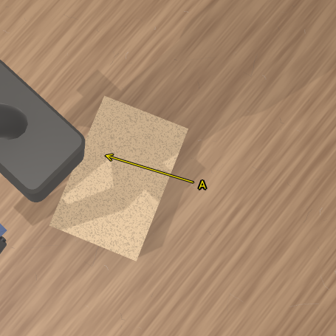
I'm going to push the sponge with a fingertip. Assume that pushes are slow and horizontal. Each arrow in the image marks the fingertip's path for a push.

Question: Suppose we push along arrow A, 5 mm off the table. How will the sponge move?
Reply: It slides, and turns counterclockwise by about 45° (seen from above).
